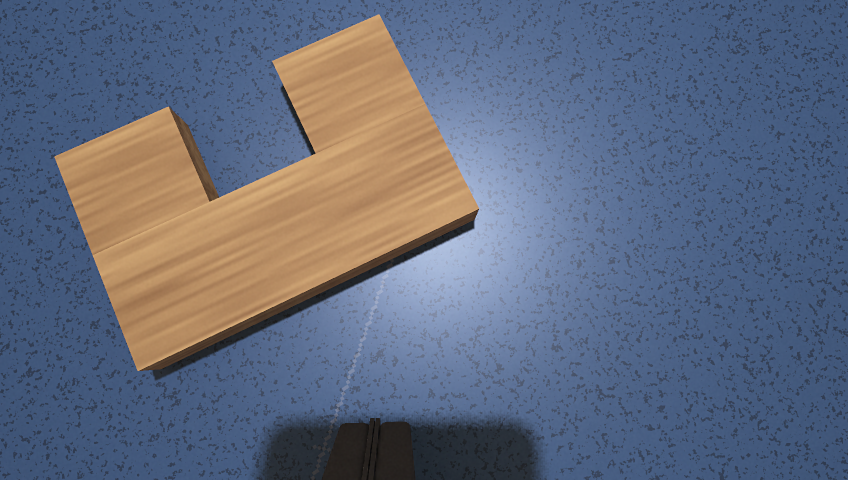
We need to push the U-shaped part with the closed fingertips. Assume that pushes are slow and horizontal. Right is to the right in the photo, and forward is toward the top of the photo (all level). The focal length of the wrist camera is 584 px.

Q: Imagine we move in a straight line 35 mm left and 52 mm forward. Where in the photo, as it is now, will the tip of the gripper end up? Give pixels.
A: [222, 206]

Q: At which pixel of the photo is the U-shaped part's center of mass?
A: [275, 198]

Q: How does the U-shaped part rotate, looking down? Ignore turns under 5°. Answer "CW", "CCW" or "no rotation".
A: CW

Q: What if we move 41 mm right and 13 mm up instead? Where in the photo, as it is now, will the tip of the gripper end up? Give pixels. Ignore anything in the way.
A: [587, 456]

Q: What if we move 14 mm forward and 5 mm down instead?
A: [378, 375]
